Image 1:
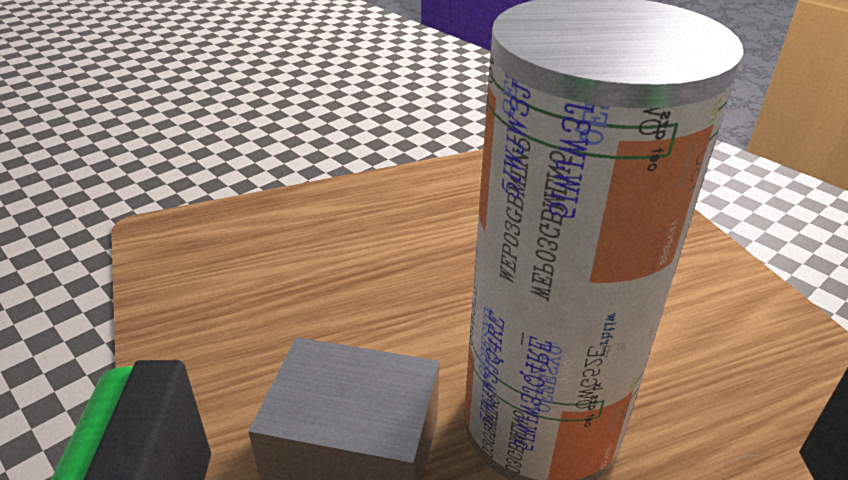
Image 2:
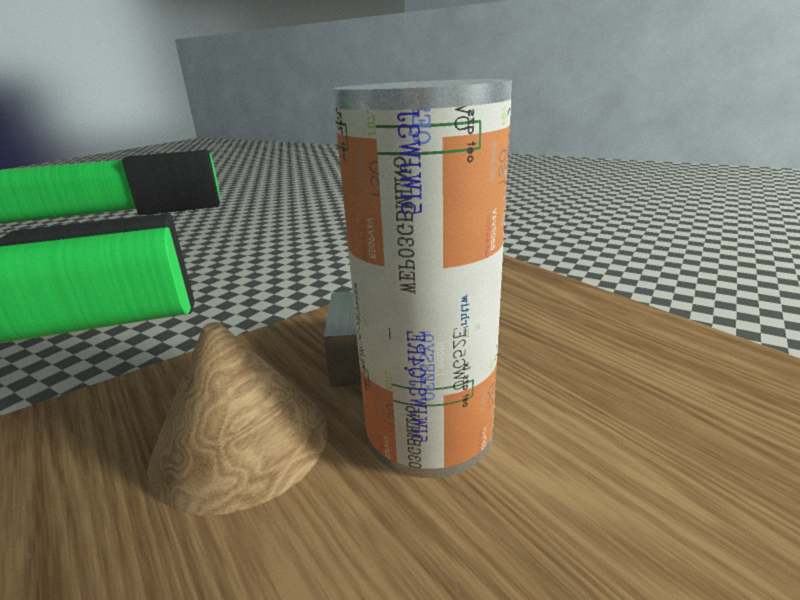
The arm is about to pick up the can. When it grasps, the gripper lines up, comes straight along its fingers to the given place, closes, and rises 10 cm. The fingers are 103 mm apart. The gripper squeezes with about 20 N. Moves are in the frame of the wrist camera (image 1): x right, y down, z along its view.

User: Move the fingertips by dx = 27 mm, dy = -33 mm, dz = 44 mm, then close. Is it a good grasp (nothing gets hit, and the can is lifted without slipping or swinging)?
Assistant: No.
